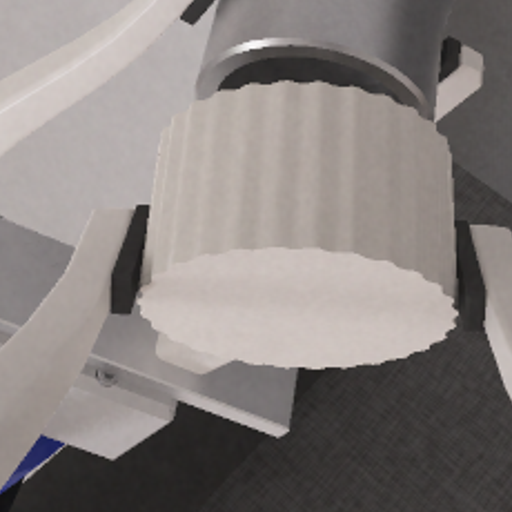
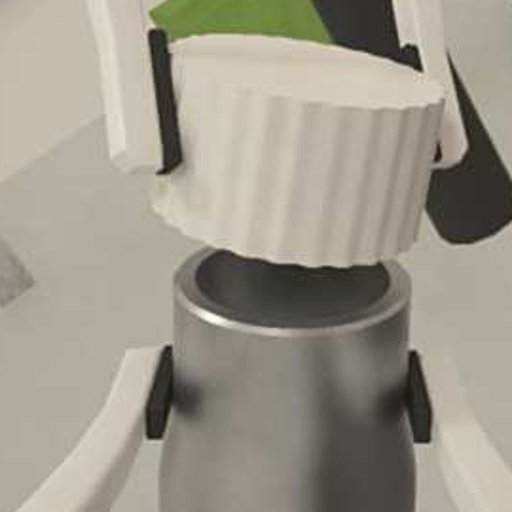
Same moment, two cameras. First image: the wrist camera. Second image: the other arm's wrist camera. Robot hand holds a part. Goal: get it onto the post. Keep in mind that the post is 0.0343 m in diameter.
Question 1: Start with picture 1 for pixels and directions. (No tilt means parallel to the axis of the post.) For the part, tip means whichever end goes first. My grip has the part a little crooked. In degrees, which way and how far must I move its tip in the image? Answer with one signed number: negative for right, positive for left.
-7°
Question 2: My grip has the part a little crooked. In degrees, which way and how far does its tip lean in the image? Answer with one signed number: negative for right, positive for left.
7°
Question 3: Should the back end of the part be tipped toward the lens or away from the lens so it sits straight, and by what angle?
Toward the lens, 3°
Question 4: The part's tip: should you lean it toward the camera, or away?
away
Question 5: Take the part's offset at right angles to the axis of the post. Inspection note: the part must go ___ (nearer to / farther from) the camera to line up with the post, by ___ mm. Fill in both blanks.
Farther from, 3.5 mm
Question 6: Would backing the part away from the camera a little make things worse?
No
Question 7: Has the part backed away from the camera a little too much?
No
